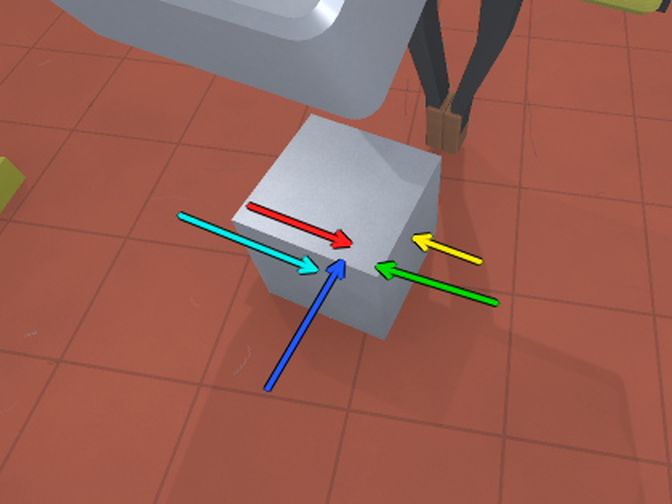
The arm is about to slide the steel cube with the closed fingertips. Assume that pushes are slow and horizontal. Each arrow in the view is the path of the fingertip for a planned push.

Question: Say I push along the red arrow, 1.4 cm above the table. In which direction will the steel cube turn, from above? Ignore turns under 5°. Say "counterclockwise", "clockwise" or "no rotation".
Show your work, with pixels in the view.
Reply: The push goes from (249, 205) to (348, 243).
In the view, it goes mostly right.
The center of mass is at (348, 229). Projected to the push's height, it's at (351, 244).
The push's line passes through the center of mass.
Pushing right, through the center of mass, slides it with almost no turn.
Answer: no rotation
